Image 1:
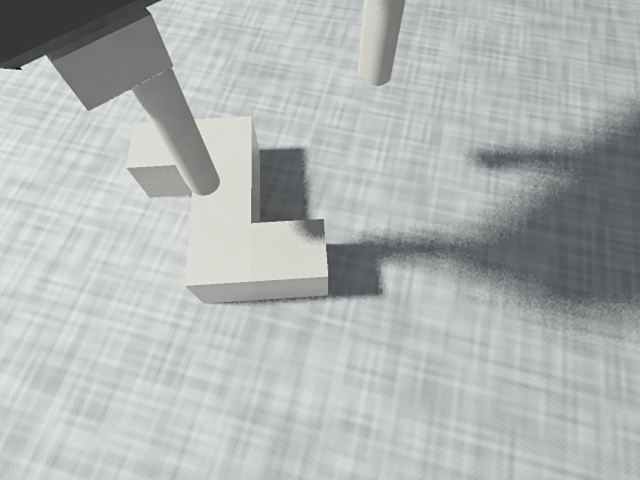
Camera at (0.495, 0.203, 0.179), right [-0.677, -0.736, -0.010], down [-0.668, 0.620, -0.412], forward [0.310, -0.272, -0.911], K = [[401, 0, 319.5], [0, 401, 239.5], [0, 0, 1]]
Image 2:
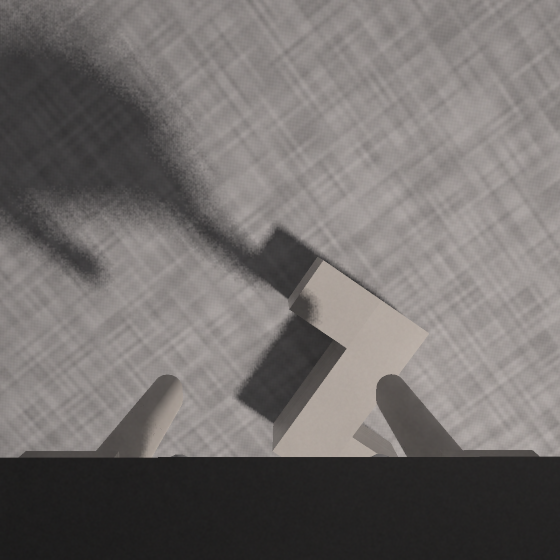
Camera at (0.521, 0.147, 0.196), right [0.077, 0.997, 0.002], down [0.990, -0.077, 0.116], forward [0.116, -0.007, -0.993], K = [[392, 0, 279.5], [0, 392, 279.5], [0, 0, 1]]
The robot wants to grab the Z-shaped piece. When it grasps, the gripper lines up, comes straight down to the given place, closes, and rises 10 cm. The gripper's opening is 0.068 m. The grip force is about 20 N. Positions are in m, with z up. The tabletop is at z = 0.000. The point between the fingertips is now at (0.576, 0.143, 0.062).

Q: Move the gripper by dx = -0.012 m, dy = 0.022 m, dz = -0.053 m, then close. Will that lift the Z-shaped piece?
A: No.

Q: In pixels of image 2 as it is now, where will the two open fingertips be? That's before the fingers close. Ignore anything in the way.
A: (251, 322) and (391, 322)

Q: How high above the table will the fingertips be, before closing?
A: 0.009 m

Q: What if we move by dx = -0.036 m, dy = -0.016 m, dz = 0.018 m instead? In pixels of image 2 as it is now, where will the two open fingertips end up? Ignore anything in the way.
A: (101, 305) and (329, 305)

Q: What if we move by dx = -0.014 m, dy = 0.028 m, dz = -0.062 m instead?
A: (265, 312) and (399, 312)

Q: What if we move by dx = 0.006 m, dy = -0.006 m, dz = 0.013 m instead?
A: (158, 425) and (367, 425)

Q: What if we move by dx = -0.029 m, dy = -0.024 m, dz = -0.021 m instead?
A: (129, 305) and (299, 305)
